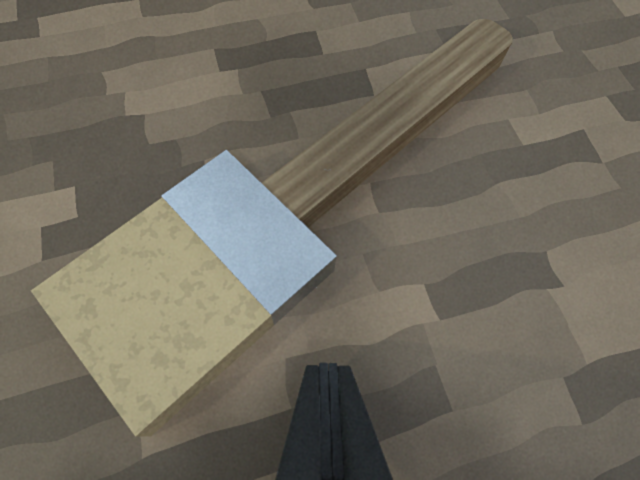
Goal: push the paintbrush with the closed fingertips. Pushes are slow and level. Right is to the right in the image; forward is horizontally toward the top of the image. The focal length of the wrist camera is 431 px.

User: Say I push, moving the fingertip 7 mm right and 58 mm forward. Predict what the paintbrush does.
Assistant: It slides, and turns counterclockwise by about 10° (seen from above).
